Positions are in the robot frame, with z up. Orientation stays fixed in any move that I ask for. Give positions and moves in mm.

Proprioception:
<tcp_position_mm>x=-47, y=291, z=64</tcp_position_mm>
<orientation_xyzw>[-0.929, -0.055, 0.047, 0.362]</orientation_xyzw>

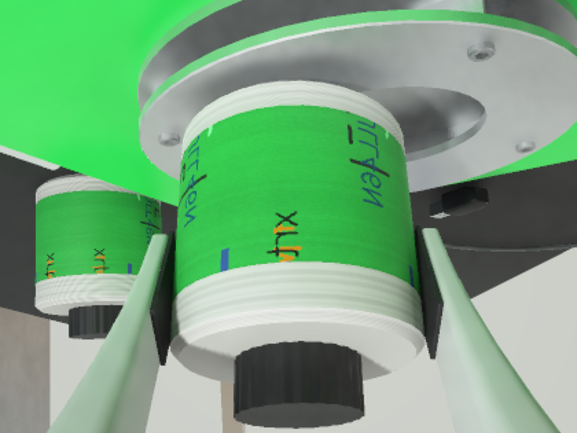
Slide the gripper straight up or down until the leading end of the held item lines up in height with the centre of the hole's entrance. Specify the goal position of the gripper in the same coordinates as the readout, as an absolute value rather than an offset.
x=-47, y=291, z=56
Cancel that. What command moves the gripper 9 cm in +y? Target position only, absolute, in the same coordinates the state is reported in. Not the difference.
x=-47, y=381, z=64
